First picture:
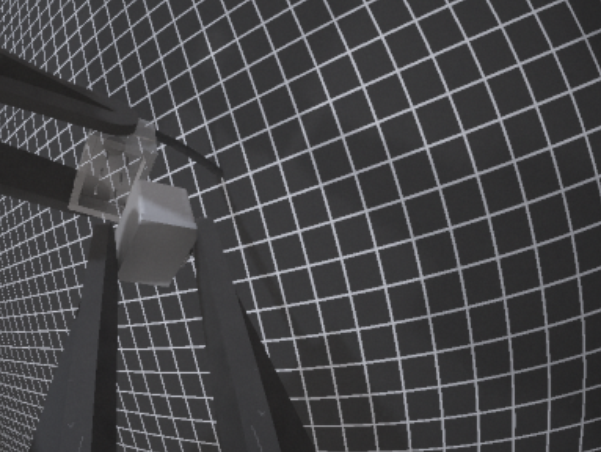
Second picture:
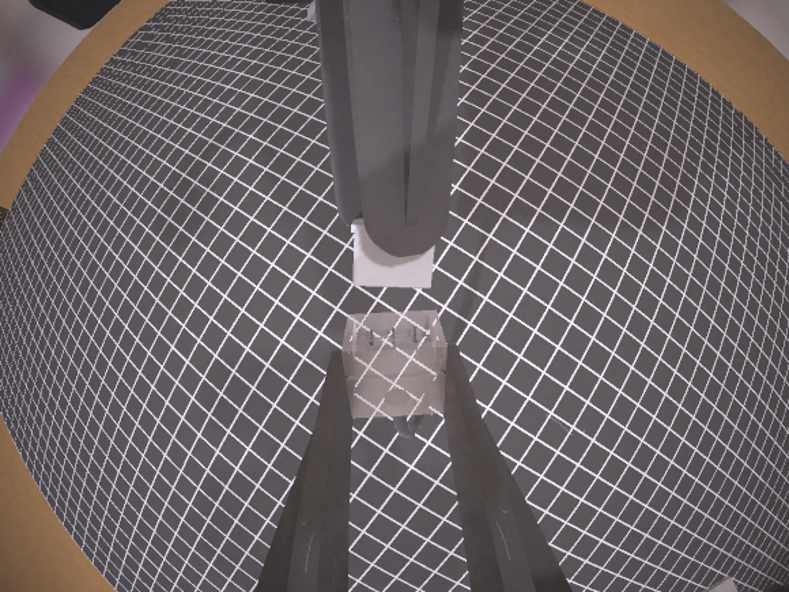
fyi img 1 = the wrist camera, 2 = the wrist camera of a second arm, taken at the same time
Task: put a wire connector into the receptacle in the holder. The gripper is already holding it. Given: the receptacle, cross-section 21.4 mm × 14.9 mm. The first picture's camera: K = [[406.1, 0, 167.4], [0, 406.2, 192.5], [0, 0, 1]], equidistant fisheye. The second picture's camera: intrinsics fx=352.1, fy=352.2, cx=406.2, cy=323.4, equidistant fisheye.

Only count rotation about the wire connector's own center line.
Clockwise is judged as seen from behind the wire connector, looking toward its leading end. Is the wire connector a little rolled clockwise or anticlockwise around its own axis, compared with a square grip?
Clockwise
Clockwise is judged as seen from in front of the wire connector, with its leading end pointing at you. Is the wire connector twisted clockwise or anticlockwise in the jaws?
Anticlockwise
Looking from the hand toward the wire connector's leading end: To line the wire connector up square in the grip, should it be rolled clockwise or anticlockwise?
Anticlockwise
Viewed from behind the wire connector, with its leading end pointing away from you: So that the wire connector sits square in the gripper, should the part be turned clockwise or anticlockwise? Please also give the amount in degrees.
Anticlockwise, 22 deg
